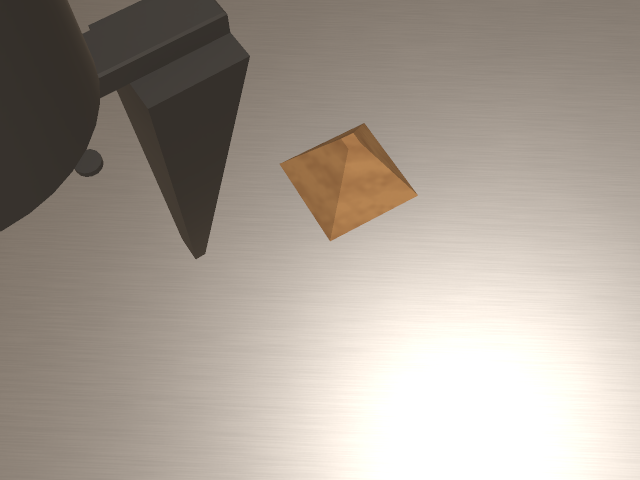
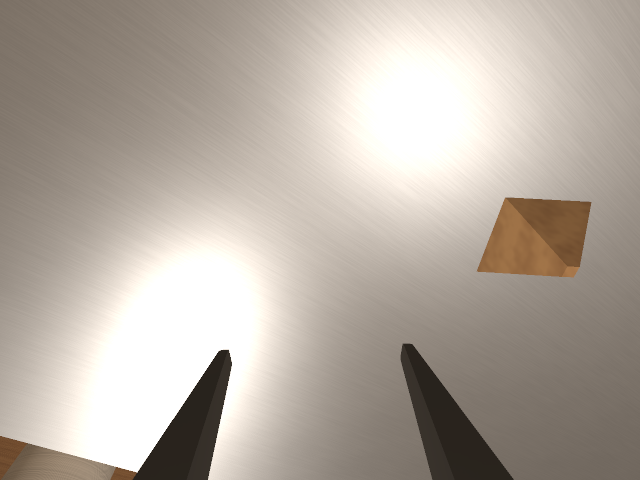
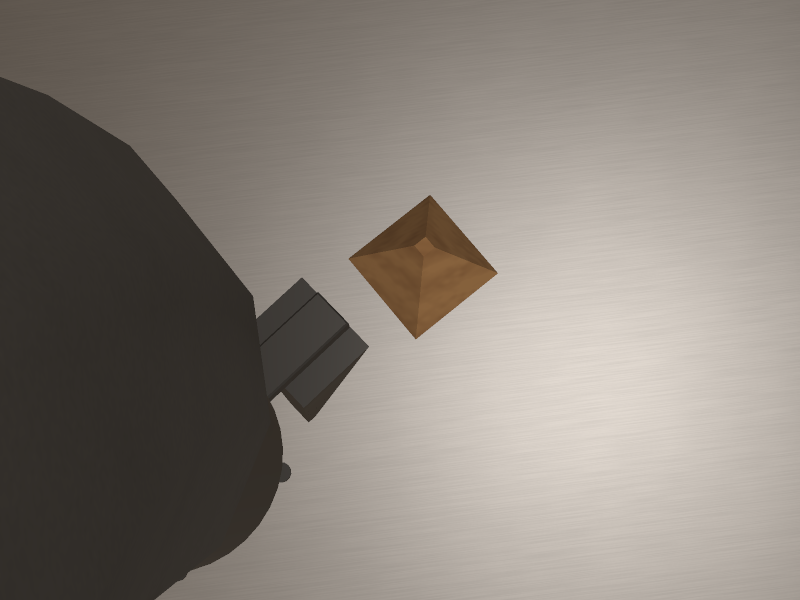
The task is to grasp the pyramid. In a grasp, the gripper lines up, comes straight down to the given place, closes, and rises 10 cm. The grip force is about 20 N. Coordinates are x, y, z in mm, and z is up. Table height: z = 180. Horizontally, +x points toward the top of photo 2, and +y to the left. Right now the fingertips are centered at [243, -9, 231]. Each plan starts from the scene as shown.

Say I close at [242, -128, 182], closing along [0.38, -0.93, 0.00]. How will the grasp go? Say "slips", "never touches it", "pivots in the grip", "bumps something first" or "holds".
slips

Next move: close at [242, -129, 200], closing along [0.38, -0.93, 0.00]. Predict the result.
The fingers miss it, and close on air.

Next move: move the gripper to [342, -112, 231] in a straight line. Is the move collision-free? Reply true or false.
true
